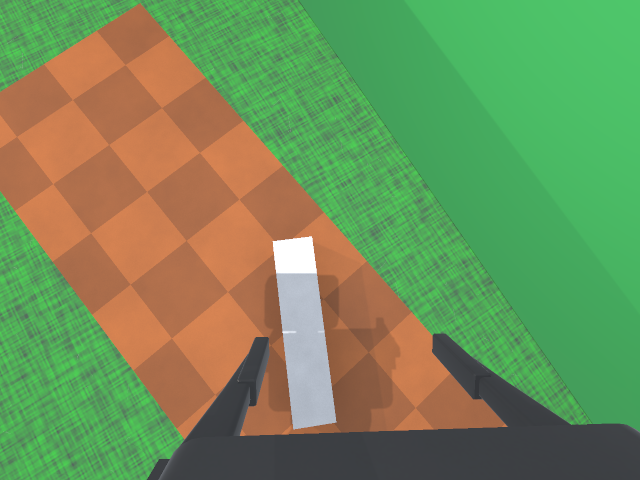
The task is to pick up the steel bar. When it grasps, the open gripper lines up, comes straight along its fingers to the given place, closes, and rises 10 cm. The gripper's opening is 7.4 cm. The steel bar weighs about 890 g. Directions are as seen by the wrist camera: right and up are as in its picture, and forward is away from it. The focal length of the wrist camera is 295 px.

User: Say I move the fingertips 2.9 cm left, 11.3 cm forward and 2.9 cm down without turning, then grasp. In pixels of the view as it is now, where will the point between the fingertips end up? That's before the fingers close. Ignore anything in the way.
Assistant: (302, 331)

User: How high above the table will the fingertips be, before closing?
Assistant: 0.9 cm

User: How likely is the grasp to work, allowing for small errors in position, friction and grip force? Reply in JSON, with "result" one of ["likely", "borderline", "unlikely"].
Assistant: {"result": "likely"}
